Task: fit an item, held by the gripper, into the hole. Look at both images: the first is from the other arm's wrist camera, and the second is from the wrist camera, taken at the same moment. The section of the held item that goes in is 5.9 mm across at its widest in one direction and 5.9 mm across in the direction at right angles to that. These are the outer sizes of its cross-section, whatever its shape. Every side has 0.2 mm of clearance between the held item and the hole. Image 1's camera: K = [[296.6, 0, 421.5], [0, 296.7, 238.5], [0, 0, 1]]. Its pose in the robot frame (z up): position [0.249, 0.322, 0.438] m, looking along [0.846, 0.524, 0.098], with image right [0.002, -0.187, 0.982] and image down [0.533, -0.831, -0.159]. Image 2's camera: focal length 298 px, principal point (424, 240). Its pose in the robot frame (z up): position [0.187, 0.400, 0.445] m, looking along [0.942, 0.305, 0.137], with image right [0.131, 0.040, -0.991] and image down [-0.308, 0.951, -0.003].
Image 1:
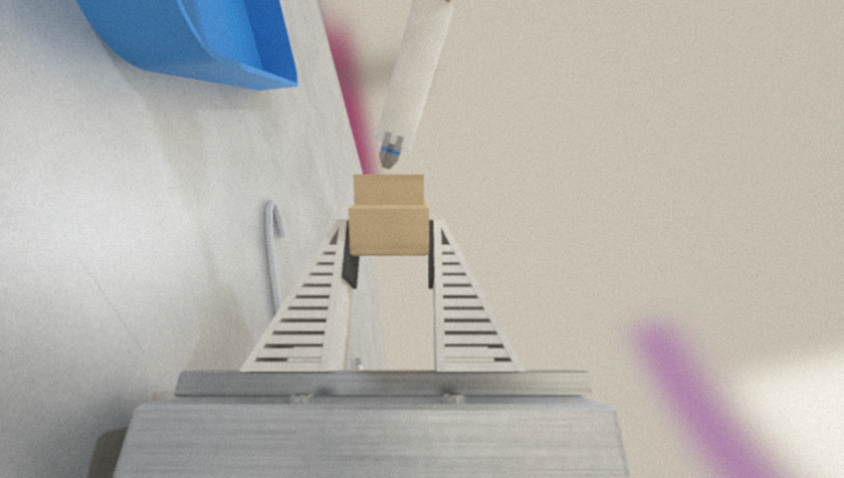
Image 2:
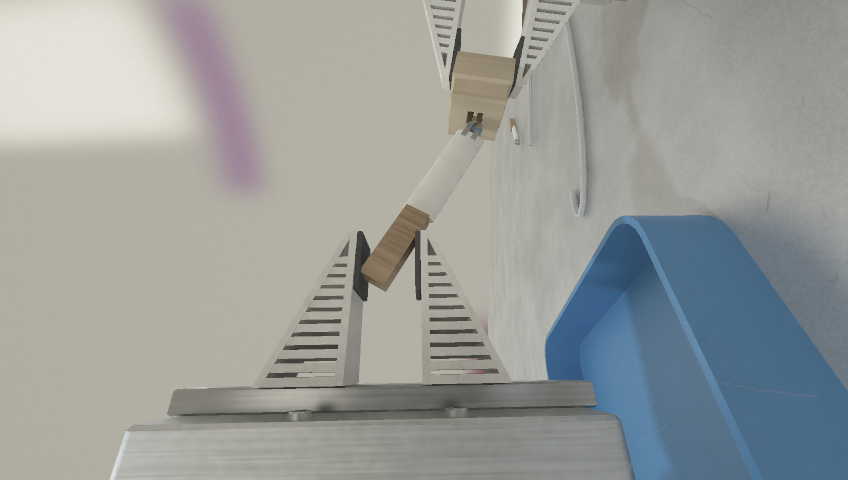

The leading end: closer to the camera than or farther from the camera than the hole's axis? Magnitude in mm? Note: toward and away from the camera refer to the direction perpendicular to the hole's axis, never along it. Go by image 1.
0.9 mm farther

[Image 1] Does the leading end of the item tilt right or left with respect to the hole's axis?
left

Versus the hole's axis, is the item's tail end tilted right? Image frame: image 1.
yes

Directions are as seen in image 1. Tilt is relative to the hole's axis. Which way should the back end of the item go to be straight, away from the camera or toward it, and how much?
Away from the camera, 4 degrees.

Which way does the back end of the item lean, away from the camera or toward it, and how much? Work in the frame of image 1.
Toward the camera, 4 degrees.

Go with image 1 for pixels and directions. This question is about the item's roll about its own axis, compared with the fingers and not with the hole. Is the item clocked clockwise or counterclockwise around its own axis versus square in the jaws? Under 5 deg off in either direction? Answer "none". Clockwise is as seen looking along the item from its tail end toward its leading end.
none
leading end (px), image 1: (385, 168)
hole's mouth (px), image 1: (391, 174)
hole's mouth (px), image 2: (474, 119)
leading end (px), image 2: (478, 124)
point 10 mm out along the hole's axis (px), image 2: (471, 137)
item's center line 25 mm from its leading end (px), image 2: (450, 166)
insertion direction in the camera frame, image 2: [0.20, -0.89, 0.42]
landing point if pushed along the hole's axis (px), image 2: (479, 121)
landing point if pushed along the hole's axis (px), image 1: (386, 174)

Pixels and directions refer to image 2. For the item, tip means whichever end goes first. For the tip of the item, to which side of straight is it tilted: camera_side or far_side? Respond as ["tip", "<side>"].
["tip", "far_side"]

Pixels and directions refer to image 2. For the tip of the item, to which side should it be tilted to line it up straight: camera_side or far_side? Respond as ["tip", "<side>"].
["tip", "camera_side"]
